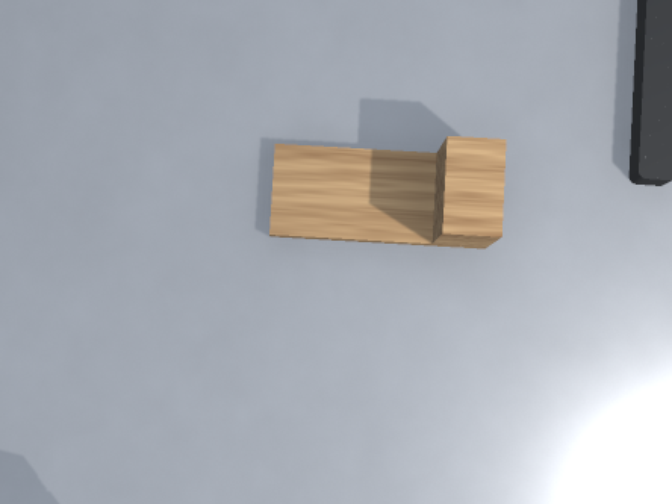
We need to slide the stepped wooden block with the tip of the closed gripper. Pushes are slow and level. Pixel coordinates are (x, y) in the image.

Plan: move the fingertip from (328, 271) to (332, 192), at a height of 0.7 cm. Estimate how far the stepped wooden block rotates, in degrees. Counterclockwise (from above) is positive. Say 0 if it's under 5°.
-29
